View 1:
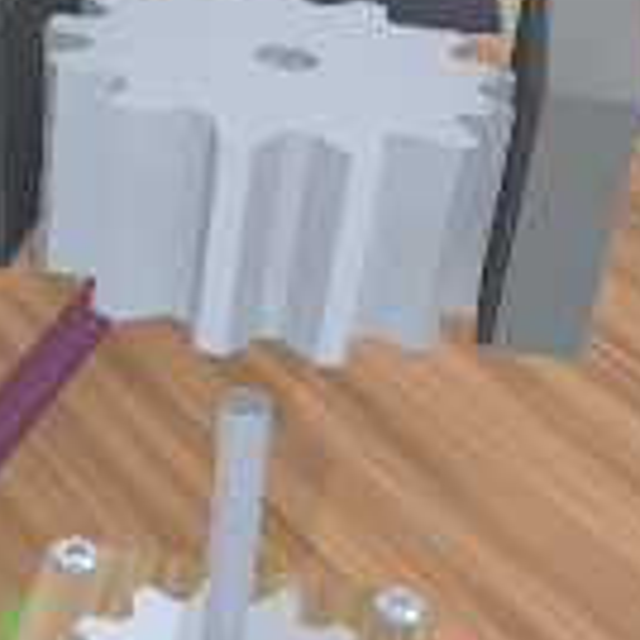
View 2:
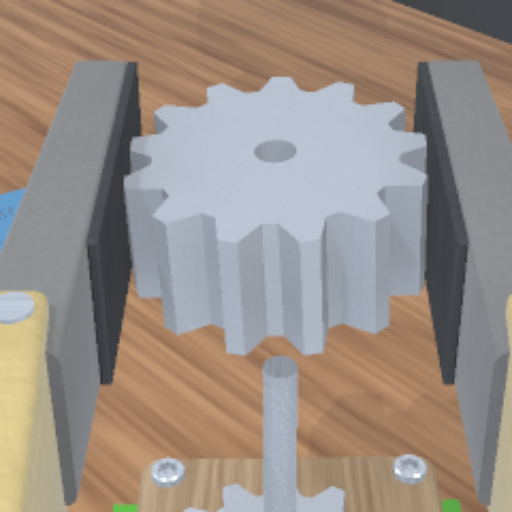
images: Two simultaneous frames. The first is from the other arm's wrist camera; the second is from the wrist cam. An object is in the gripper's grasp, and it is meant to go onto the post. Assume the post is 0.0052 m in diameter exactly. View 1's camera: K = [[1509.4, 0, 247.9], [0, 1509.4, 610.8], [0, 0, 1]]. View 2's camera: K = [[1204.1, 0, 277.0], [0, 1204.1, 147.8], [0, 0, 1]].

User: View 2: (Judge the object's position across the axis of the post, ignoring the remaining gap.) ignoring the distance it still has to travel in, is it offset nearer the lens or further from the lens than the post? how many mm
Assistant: further from the lens, 2.0 mm
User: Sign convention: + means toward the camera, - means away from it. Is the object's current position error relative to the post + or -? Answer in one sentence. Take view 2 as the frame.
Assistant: The error is -.
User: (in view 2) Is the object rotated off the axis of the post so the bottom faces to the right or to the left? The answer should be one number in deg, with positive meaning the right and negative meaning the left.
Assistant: 2.3
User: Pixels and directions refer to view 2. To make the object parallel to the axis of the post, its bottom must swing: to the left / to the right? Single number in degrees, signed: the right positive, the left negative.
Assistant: -2.3
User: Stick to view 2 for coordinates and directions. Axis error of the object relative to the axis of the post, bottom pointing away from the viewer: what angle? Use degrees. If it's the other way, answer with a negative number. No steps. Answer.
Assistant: 3.5
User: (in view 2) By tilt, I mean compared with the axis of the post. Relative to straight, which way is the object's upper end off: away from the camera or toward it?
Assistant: Its upper end is off toward the camera.
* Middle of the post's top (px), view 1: [246, 401]
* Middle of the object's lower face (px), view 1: [258, 250]
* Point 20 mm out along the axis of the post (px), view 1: [263, 222]
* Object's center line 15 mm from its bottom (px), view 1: [281, 92]
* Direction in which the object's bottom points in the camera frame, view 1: [-0.13, 0.78, 0.62]
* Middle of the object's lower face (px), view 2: [280, 257]
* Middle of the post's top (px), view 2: [280, 366]
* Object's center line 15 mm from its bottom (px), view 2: [276, 170]
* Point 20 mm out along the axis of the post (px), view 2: [280, 254]
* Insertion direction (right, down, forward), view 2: [0.00, 0.88, 0.48]
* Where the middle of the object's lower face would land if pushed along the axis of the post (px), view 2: [280, 358]
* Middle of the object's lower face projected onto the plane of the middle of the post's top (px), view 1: [243, 411]
